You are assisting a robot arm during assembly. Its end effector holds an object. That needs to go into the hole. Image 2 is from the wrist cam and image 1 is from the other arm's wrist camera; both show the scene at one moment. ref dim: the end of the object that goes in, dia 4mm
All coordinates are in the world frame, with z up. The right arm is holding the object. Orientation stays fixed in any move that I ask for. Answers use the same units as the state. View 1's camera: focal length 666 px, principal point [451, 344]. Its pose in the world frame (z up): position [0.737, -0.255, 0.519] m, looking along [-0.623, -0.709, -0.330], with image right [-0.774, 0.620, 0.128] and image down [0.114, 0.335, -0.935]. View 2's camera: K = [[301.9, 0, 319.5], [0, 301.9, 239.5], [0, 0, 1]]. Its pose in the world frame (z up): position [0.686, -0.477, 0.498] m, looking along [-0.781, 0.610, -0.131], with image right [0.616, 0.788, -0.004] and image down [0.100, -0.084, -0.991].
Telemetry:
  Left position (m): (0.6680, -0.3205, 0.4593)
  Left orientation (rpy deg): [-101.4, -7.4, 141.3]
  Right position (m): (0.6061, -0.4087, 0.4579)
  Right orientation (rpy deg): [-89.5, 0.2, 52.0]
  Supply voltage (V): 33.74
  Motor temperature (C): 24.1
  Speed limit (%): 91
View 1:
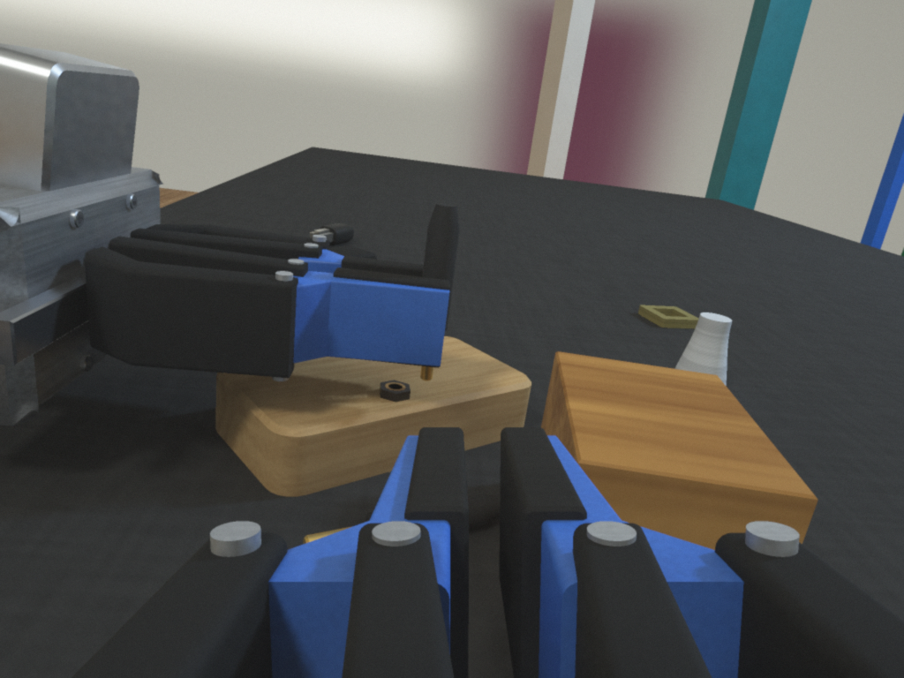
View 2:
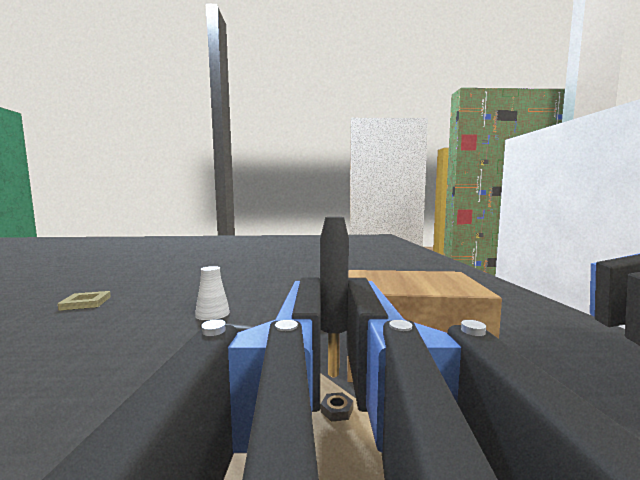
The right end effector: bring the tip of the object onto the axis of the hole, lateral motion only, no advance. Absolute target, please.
(0.6142, -0.4141, 0.4579)
